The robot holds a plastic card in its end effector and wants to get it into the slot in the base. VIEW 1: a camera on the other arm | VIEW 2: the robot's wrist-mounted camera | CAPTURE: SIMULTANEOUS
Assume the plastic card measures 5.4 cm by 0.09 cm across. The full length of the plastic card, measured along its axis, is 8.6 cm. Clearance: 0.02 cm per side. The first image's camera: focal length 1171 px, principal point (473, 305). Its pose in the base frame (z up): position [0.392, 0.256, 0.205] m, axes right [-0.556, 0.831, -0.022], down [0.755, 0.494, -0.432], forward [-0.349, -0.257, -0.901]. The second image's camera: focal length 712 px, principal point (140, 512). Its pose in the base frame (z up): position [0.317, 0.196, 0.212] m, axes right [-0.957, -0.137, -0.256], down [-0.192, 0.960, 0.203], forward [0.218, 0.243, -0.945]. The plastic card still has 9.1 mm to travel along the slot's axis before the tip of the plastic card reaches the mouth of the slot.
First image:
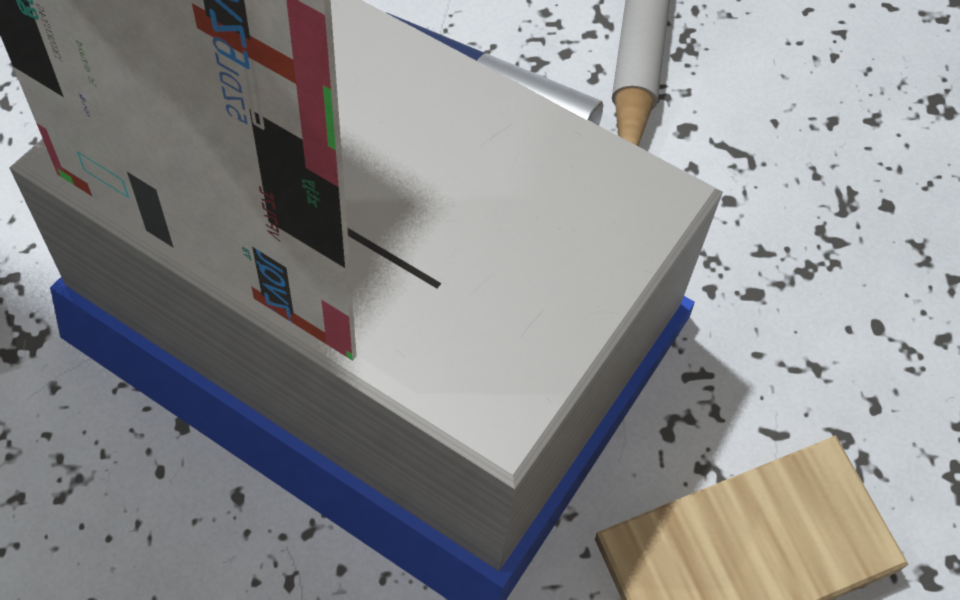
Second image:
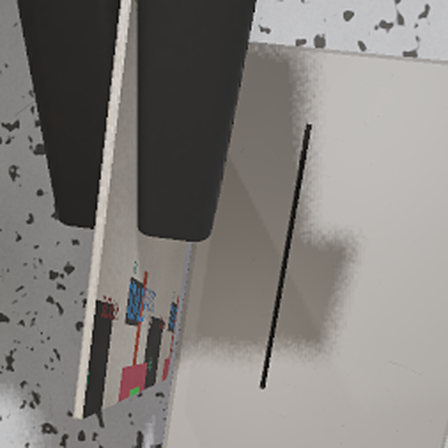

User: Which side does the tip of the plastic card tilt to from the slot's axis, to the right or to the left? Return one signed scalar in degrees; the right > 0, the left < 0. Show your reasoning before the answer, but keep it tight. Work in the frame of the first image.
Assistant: Tip at (201, 262)
30 mm back along its center line: (163, 124)
If it were straight, that would be at (162, 125)
The difference has a component of 1.9 px to the right
At about 8.57 px/mm, that's 1.9 / 8.57 = 0.2 mm
Its rear end leans asin(0.2 / 30) = 0° that way
Answer: 0
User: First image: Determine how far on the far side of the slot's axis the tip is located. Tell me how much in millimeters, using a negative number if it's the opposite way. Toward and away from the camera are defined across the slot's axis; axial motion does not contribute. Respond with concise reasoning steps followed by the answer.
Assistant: Tip at (201, 262), slot at (296, 201)
Gap along the axis ≈ 9.1 mm
Pushed straight in, it lands at (210, 296)
Its miss has a component of 77.1 px nearer to the camera
Scale that way ≈ 5.42 px/mm
Offset = 77.1 / 5.42 = 14.2 mm
Answer: -14.2
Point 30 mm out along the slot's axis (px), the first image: (277, 68)
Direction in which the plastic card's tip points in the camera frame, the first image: [-0.05, 0.52, 0.85]
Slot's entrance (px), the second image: (284, 262)
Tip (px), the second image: (184, 246)
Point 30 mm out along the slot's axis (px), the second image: (293, 242)
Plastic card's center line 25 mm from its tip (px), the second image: (173, 227)
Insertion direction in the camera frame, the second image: [0.14, -0.22, 0.96]
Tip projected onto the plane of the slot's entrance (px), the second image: (187, 252)
